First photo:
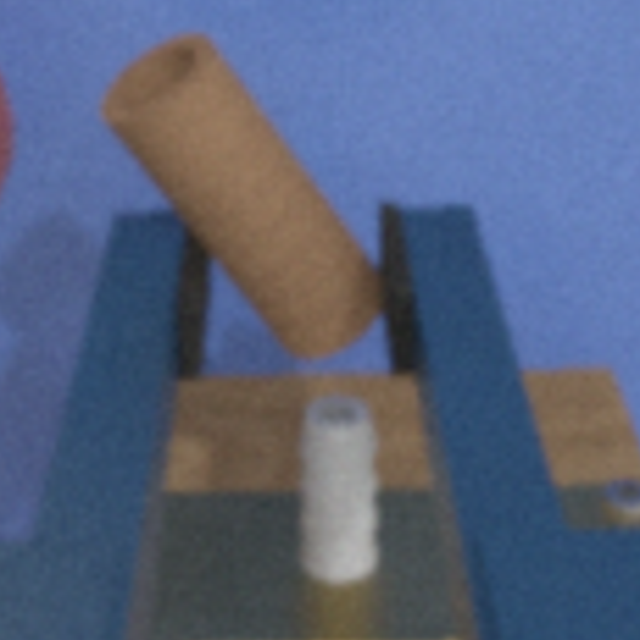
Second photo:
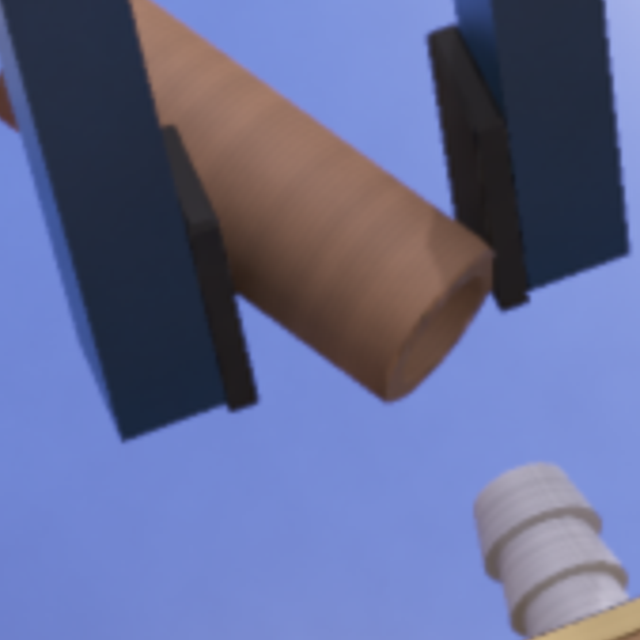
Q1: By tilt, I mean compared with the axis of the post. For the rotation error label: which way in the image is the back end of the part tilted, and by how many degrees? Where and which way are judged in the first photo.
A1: Left, 30°
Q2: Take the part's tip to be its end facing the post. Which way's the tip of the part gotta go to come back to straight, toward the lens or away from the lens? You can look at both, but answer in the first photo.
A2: Toward
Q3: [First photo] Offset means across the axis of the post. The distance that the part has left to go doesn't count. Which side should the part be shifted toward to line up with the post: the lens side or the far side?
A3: the far side
